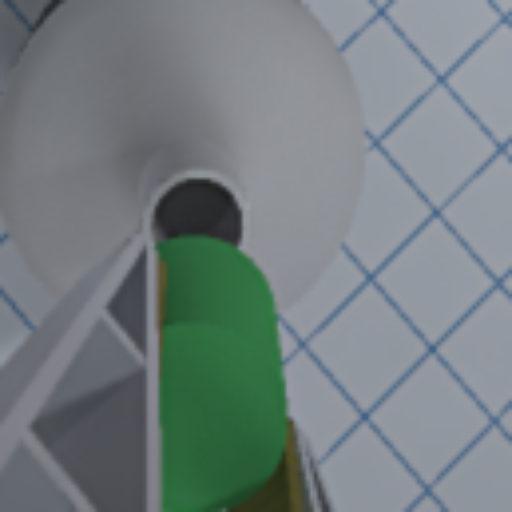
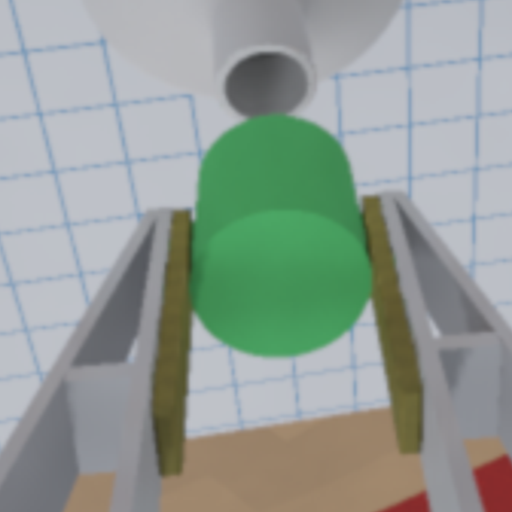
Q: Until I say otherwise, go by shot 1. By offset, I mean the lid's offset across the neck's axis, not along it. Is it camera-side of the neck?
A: No.
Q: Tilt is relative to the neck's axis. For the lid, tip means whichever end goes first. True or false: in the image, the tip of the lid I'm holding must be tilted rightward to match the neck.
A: False
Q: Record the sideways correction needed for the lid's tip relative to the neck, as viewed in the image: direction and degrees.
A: Left, 5°
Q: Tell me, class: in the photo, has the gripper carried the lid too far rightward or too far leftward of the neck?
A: It has carried it too far leftward.
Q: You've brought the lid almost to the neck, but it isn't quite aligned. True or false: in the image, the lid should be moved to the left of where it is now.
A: False
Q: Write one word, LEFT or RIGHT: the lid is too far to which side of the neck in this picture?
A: LEFT
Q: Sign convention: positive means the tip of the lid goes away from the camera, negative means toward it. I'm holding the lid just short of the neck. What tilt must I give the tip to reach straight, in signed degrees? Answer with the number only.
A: 6
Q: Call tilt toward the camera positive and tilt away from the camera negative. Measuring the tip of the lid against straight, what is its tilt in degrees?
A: +6°
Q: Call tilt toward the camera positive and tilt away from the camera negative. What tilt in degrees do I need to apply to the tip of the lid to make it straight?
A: -6°
